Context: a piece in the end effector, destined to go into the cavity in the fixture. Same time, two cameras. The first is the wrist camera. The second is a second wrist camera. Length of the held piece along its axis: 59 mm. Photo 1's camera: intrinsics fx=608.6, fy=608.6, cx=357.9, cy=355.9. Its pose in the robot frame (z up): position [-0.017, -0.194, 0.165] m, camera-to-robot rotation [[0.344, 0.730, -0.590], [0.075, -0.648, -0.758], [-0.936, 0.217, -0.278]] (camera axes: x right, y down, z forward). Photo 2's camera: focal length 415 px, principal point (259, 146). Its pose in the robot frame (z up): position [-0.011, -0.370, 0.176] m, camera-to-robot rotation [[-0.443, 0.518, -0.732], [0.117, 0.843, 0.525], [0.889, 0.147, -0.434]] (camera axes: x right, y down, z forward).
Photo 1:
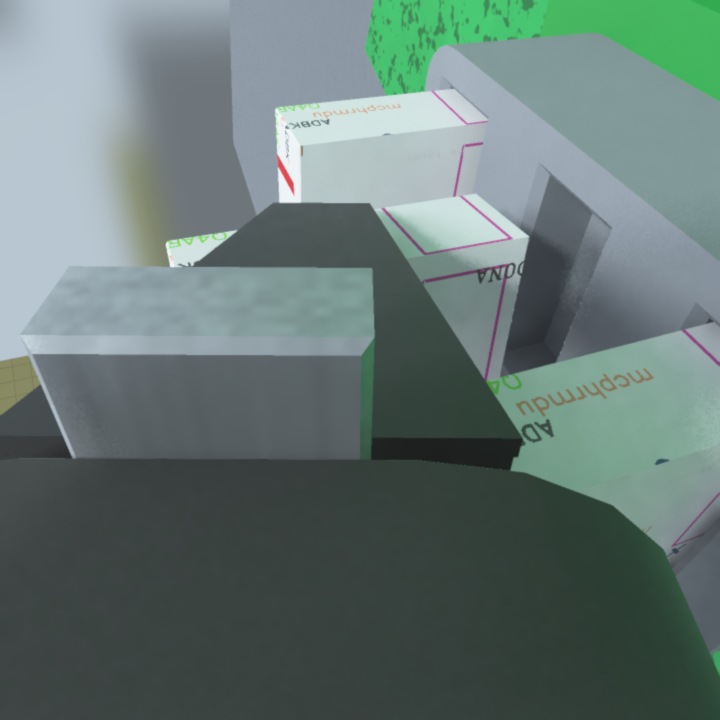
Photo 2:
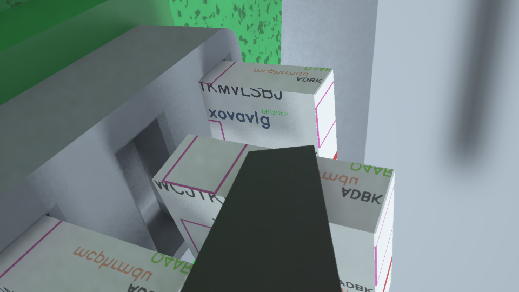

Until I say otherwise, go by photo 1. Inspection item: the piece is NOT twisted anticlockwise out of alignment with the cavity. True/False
False
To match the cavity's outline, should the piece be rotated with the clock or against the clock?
with
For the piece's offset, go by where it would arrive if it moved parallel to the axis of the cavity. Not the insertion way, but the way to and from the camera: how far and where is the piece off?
1.4 mm too close to the camera
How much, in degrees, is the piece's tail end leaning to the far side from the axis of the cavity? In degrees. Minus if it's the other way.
0
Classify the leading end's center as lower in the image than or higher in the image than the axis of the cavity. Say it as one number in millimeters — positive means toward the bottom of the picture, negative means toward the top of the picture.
+1.5
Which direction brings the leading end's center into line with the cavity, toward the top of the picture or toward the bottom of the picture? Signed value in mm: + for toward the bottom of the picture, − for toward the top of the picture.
-1.5
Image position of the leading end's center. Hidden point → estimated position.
(483, 323)
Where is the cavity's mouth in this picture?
(534, 304)
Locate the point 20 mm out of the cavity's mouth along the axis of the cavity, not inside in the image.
(452, 323)
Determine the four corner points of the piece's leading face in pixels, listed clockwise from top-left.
(477, 193), (530, 236), (487, 437), (449, 385)
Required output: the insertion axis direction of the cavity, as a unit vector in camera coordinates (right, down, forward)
[0.94, -0.22, 0.28]
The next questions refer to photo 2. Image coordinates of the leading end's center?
(196, 211)
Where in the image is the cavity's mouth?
(165, 198)
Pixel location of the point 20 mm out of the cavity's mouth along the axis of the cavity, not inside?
(215, 210)
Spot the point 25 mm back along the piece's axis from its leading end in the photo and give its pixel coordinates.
(266, 229)
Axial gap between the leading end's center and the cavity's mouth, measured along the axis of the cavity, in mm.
13.9 mm
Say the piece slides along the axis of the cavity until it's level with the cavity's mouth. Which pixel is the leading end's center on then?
(161, 202)
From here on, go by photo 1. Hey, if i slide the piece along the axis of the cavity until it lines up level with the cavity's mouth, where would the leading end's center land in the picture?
(539, 310)
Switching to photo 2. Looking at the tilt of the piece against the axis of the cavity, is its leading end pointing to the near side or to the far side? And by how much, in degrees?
0°
